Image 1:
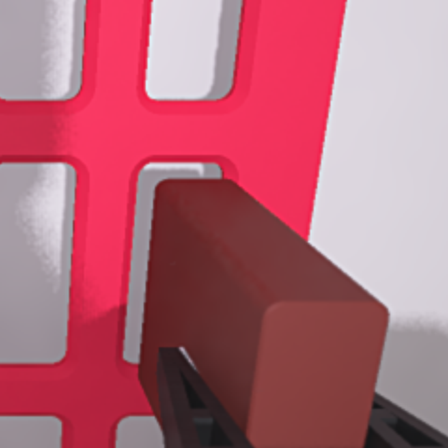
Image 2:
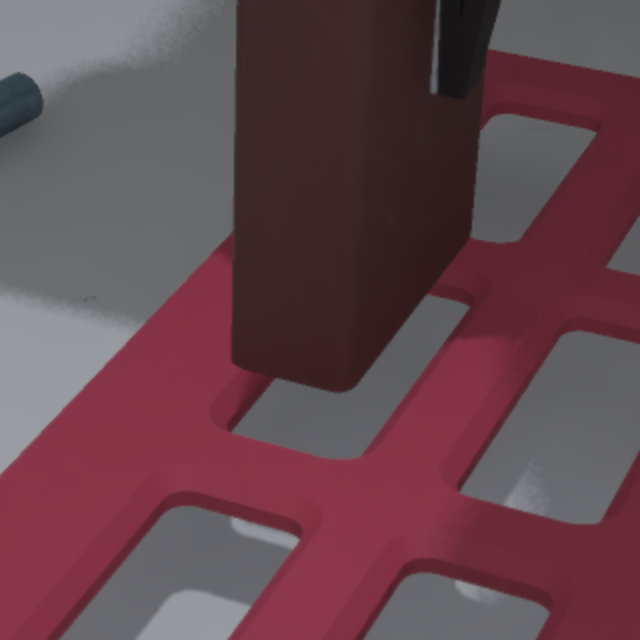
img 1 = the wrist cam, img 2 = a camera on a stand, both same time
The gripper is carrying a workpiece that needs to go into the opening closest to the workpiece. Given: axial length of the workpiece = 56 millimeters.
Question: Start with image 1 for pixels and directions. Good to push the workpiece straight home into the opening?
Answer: Yes. It's lined up and straight, so slide it straight in.
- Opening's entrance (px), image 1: (174, 273)
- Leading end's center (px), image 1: (185, 286)
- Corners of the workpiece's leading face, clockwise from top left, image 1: (154, 178), (238, 178), (212, 384), (136, 384)
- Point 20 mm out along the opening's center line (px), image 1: (203, 315)
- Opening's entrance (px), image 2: (356, 345)
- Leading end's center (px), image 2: (356, 296)
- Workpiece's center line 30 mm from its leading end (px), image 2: (369, 52)
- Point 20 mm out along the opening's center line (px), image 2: (364, 191)
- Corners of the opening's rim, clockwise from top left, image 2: (360, 250), (481, 278), (352, 453), (218, 418)
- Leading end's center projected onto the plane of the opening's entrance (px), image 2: (353, 344)
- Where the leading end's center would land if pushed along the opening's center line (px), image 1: (176, 273)
